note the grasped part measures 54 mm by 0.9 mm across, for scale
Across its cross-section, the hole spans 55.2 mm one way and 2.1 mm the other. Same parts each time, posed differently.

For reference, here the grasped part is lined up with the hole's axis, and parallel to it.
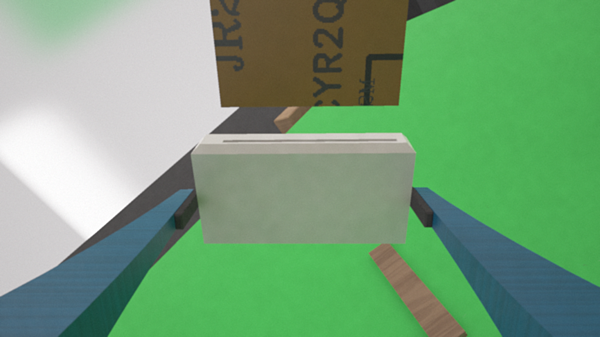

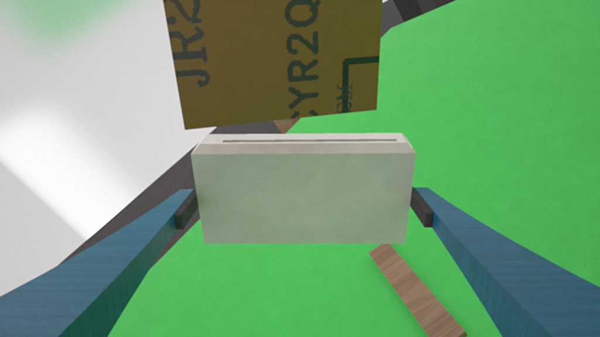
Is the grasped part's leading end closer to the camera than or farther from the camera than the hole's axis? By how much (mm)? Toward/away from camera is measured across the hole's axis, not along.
closer, 11.8 mm
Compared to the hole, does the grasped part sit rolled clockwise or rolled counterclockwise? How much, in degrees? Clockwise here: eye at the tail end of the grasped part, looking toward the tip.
counterclockwise, 15°
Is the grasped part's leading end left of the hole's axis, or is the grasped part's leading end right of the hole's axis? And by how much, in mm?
left, 7.1 mm
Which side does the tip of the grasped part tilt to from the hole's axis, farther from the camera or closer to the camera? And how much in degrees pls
0°
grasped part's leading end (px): (285, 119)

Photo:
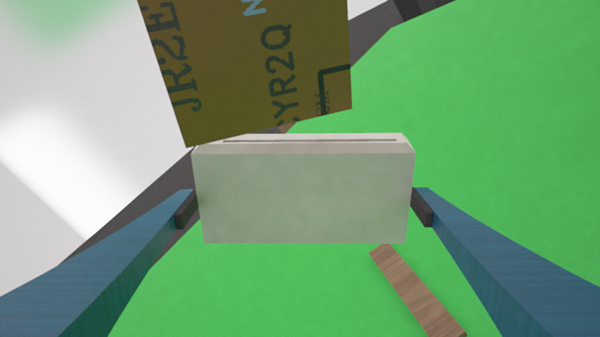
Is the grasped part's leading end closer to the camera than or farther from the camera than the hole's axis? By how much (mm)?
farther, 1.5 mm
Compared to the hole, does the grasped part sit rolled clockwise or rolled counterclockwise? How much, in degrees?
counterclockwise, 17°
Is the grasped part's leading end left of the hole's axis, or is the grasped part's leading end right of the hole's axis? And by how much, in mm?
left, 11.7 mm
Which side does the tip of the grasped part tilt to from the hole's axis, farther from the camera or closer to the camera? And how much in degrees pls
farther, 9°
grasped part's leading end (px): (271, 127)

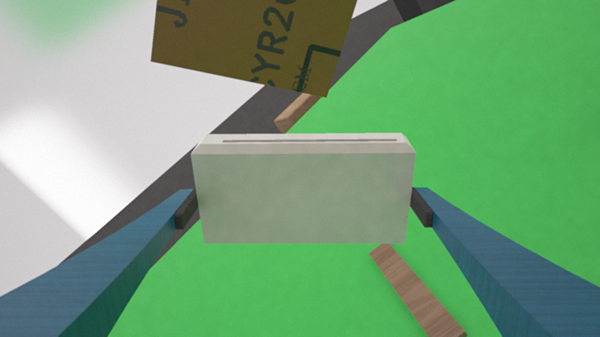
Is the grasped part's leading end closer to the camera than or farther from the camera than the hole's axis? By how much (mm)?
farther, 4.4 mm
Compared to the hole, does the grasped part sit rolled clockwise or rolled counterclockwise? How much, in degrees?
counterclockwise, 15°
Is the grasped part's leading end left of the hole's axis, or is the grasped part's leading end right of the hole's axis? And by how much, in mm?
left, 19.2 mm
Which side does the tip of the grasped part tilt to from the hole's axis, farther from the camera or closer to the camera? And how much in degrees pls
farther, 3°
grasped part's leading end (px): (244, 80)

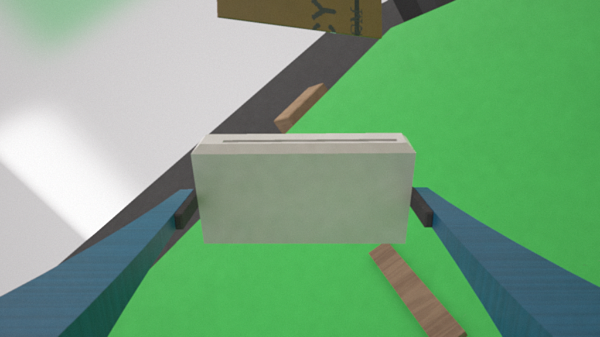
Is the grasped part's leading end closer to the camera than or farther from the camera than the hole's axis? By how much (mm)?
farther, 6.7 mm
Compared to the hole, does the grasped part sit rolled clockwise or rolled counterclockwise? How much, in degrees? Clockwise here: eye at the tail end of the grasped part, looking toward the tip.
counterclockwise, 28°
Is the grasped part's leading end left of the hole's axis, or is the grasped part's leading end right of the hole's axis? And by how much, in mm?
left, 0.3 mm
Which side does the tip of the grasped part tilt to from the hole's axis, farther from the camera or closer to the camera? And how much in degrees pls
closer, 22°
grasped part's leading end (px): (307, 29)

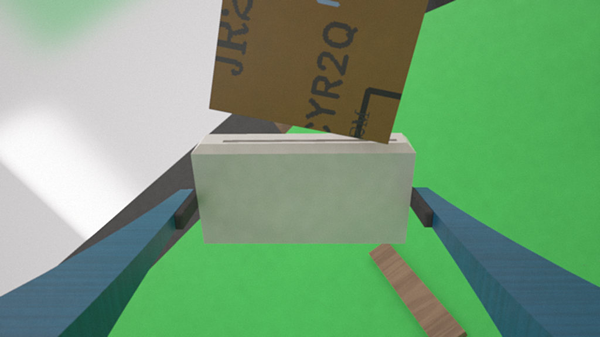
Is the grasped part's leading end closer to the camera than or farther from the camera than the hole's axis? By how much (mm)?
closer, 5.8 mm
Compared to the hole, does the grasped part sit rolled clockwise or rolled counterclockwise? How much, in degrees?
0°
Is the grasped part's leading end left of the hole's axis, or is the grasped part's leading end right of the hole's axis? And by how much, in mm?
left, 3.0 mm
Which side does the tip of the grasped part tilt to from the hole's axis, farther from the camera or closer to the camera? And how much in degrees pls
closer, 7°
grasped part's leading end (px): (299, 126)

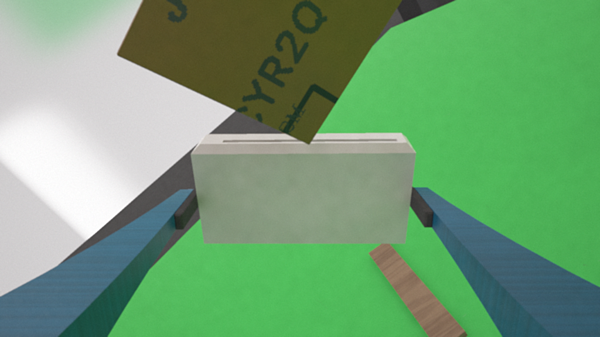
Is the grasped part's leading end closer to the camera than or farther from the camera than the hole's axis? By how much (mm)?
closer, 23.2 mm
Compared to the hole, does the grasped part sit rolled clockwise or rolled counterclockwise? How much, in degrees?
counterclockwise, 32°
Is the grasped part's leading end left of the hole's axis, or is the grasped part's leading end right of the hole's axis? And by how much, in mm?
left, 21.1 mm
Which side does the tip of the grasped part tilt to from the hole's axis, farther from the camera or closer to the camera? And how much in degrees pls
closer, 8°
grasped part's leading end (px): (230, 108)

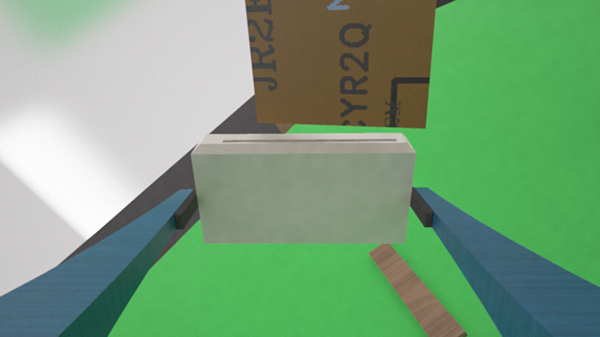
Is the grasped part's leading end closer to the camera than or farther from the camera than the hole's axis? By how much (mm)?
farther, 3.3 mm
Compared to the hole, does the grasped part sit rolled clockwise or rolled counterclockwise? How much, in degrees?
clockwise, 14°
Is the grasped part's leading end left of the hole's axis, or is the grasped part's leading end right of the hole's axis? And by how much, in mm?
right, 8.7 mm
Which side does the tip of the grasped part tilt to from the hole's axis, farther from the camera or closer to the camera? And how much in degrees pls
closer, 1°
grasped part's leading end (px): (337, 125)
